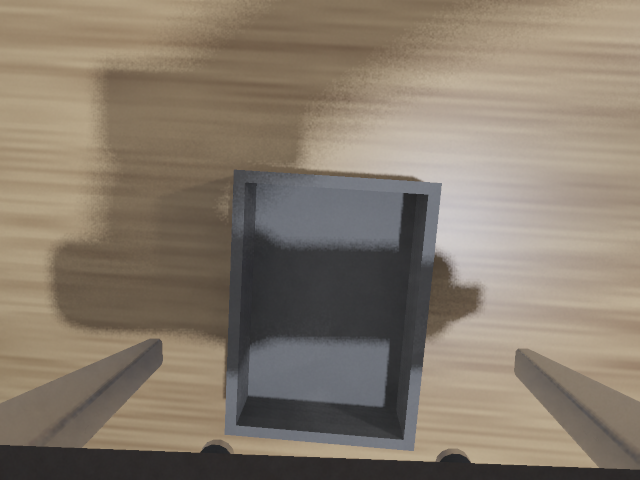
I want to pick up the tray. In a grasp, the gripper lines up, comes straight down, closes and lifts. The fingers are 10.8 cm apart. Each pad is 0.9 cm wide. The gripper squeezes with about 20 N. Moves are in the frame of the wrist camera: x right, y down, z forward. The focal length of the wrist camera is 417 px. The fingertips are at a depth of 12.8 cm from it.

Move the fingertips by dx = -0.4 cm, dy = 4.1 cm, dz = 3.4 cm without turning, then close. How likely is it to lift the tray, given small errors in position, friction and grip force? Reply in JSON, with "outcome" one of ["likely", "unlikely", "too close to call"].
{"outcome": "unlikely"}

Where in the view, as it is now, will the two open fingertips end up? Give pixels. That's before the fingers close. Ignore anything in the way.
(185, 431) and (462, 441)

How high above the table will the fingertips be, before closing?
1.1 cm
